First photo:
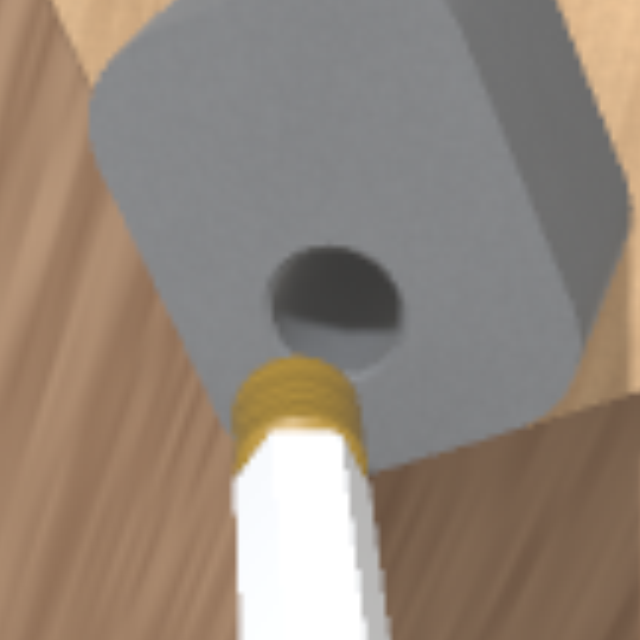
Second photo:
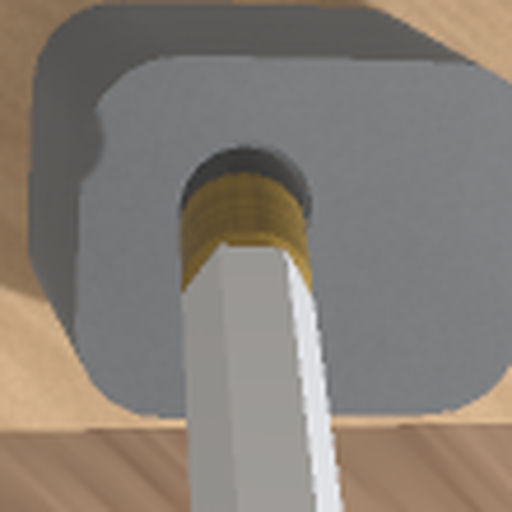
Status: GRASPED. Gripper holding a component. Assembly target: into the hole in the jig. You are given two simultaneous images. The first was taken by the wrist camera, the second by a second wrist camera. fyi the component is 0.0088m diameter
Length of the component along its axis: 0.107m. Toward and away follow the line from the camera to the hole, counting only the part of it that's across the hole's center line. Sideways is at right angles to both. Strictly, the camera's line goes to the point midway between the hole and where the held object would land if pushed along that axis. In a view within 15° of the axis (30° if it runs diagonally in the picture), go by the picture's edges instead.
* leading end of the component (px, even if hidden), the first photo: (295,407)
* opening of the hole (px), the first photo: (334,315)
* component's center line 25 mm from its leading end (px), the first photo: (311,599)
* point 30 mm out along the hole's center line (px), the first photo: (218,500)
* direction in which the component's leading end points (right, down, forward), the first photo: [-0.02, -0.57, 0.82]
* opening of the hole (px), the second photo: (243,210)
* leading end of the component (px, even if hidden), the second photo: (241,222)
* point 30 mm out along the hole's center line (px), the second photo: (348,323)
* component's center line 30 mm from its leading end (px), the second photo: (262,456)
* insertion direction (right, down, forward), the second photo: [-0.20, -0.35, 0.91]
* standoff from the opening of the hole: 9.8 mm
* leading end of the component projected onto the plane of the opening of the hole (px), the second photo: (212,191)
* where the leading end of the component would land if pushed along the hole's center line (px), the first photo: (329,351)
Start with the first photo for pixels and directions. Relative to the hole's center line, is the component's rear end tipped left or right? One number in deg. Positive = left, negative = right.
-16
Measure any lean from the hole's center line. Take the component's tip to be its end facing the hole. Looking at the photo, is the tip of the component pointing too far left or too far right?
It's pointing too far left.
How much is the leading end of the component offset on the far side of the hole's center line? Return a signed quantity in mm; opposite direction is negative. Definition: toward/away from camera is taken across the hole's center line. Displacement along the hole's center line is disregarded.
2.6
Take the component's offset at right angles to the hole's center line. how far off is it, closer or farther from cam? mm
farther, 2.6 mm
